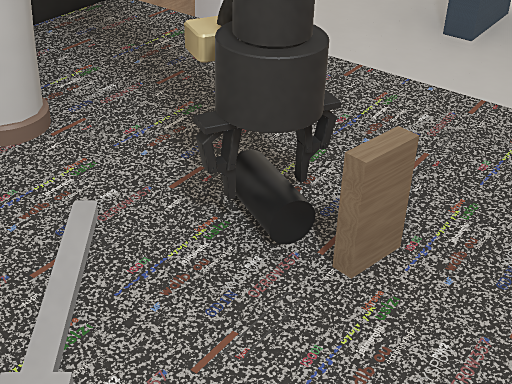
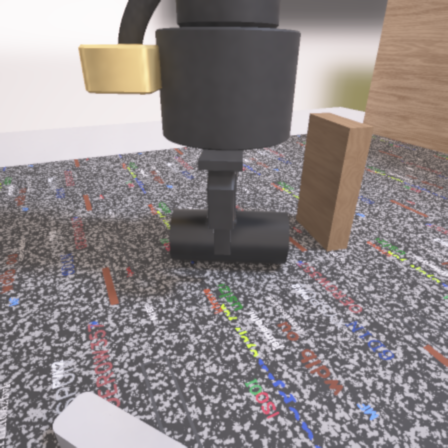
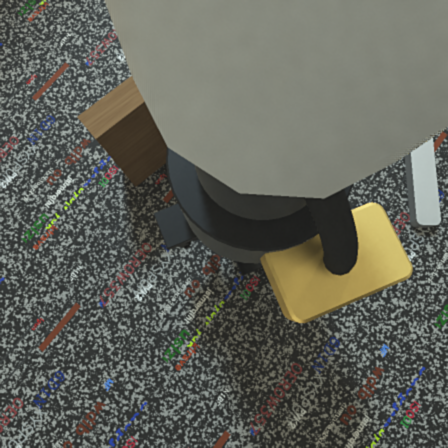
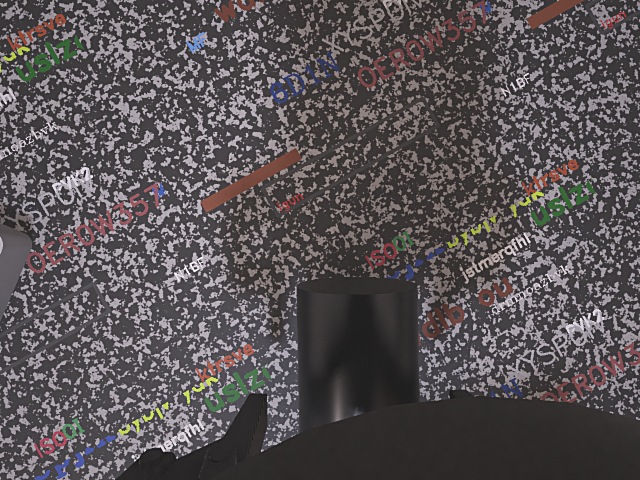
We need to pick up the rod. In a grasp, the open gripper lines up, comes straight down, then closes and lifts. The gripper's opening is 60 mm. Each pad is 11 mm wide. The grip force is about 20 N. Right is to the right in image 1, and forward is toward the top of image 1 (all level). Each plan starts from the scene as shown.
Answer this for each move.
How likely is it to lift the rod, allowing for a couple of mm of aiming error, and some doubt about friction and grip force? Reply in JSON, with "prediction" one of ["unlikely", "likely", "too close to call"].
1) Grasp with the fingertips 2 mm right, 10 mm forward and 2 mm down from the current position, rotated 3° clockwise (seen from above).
{"prediction": "likely"}
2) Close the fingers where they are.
{"prediction": "too close to call"}
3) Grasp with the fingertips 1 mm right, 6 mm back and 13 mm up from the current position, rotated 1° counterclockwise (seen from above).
{"prediction": "unlikely"}
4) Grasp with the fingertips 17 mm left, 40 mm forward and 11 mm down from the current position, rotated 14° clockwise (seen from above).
{"prediction": "unlikely"}
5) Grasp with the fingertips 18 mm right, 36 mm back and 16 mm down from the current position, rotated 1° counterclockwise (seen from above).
{"prediction": "likely"}
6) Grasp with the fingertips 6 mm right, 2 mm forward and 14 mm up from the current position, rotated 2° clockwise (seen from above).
{"prediction": "unlikely"}
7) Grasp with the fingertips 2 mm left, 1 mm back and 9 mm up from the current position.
{"prediction": "unlikely"}
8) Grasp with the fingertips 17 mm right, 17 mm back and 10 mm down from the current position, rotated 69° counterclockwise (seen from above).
{"prediction": "unlikely"}
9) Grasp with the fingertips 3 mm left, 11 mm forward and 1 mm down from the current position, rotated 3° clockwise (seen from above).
{"prediction": "likely"}
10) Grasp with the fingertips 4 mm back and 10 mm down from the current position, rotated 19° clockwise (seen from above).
{"prediction": "likely"}
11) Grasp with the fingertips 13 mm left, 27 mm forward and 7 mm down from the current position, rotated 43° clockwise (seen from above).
{"prediction": "unlikely"}
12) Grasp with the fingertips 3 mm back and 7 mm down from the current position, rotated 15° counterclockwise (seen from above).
{"prediction": "likely"}
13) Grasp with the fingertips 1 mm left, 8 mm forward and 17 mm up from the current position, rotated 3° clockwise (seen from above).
{"prediction": "unlikely"}
